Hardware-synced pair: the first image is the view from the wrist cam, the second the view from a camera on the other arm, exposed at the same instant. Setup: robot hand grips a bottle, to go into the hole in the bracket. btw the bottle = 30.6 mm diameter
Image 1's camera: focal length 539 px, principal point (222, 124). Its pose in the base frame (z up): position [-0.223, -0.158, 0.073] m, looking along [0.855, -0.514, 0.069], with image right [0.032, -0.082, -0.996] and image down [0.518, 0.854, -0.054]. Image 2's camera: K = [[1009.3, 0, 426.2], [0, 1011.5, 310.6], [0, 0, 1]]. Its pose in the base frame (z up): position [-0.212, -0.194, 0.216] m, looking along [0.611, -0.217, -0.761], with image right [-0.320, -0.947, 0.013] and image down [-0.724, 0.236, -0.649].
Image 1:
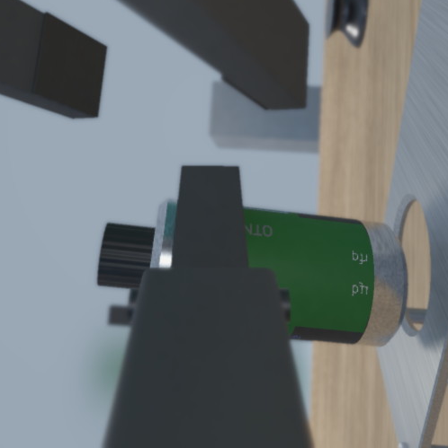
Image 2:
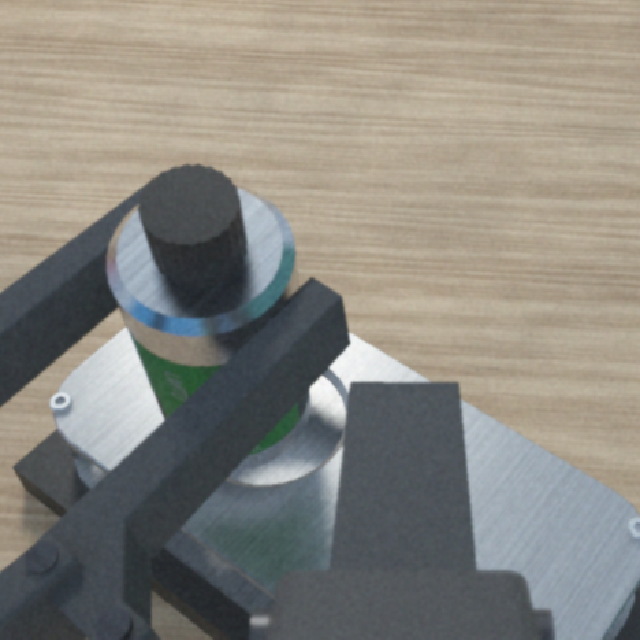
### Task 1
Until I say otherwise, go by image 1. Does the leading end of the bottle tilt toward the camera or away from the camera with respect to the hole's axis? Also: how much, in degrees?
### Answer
Away, 9.7 degrees

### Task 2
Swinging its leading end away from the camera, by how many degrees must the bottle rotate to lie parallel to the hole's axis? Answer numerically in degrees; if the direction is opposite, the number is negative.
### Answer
-9.7

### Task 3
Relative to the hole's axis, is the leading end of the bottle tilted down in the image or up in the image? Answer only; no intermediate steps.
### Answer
Down

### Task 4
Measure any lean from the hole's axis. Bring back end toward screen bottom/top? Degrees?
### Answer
Toward screen bottom, 1.9°

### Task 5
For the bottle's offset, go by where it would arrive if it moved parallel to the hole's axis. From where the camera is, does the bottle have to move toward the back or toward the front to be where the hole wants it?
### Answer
back

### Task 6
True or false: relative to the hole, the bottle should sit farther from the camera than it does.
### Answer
True

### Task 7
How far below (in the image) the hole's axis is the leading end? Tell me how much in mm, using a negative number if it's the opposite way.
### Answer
5.5
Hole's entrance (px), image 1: (408, 262)
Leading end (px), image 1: (384, 283)
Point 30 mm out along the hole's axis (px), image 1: (292, 254)
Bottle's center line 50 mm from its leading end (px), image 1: (190, 262)
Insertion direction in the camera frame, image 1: [1.00, 0.05, -0.07]
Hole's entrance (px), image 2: (269, 415)
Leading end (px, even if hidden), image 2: (239, 406)
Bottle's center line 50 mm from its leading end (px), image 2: (208, 279)
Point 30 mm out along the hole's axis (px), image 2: (253, 328)
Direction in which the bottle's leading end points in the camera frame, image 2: [-0.05, 0.51, 0.86]
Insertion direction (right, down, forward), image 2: [-0.01, 0.65, 0.76]
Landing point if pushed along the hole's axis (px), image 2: (243, 424)
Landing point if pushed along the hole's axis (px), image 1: (410, 285)
